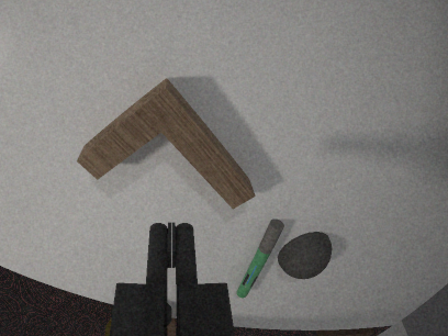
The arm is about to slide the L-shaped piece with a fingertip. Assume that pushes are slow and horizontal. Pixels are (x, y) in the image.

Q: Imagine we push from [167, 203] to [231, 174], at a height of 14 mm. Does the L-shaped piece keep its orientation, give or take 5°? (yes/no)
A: no
